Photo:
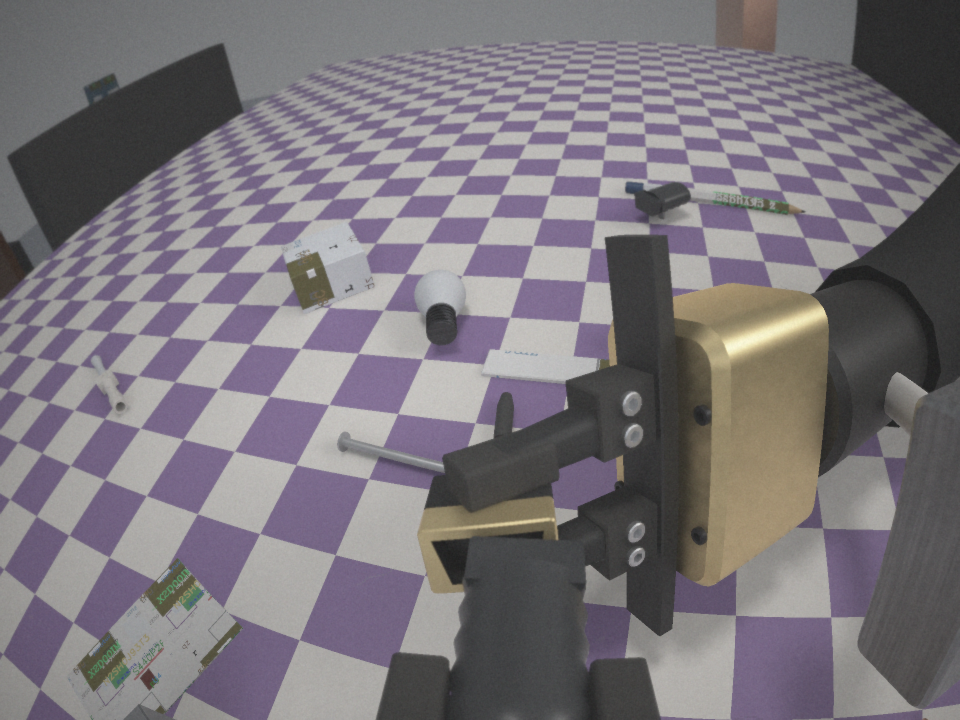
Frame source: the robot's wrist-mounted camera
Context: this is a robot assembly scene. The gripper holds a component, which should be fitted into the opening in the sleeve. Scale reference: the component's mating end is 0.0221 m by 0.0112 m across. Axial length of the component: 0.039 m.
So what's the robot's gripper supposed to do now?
Swing the component's tail end 2.1° right and 12.5° toward the camera, pivoting on its leading end. Turn it 9.3° counterclockwise, as seen from its tail end. Move the component 7.0 mm left and 2.2 mm away from the camera. Then slide it straight in.
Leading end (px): (525, 556)
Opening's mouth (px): (490, 559)
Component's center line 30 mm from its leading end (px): (519, 688)
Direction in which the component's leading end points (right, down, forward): [0.09, -0.48, 0.87]
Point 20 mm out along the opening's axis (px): (486, 626)
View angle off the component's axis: 49.4°
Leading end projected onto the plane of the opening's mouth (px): (525, 551)
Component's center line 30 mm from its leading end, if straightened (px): (528, 666)
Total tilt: 12.7°
